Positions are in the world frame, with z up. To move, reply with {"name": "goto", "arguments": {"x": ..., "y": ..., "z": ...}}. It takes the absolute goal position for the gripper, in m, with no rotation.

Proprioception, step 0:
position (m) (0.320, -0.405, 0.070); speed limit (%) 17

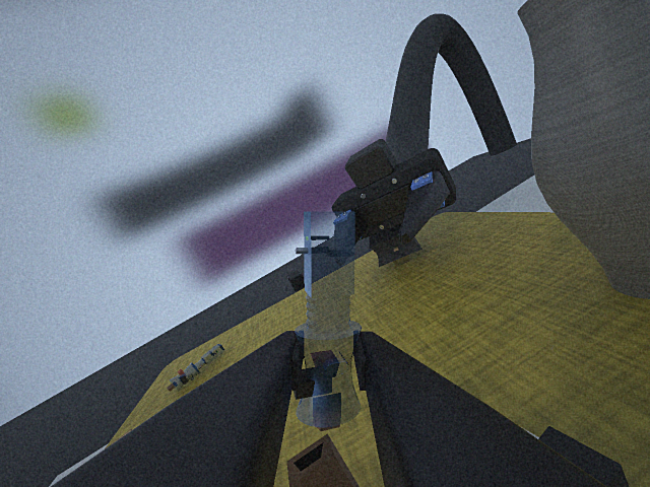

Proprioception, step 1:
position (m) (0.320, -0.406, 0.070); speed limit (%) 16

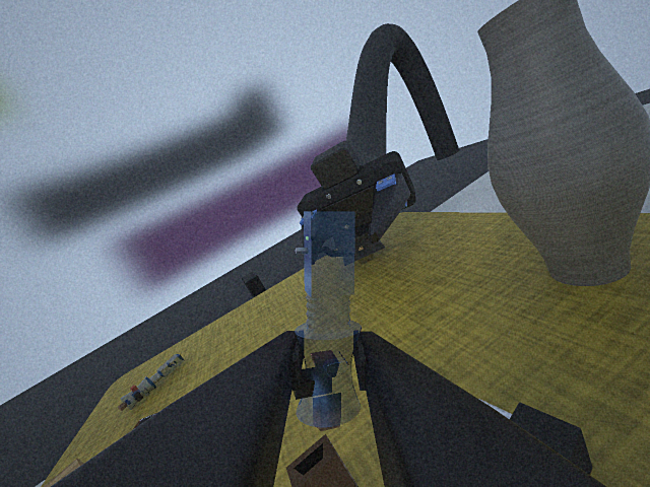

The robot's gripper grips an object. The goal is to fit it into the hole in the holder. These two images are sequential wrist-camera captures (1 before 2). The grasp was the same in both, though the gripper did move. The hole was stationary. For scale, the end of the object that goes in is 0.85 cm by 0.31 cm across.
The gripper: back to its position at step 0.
{"name": "goto", "arguments": {"x": 0.320, "y": -0.405, "z": 0.070}}

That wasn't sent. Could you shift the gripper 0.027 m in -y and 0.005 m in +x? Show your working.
Now at (0.320, -0.406, 0.070)
Move by (0.005, -0.027, 0.000)
x: 0.320 + 0.005 = 0.325
y: -0.406 - 0.027 = -0.433
z: 0.070 + 0.000 = 0.070
So: {"name": "goto", "arguments": {"x": 0.325, "y": -0.433, "z": 0.070}}
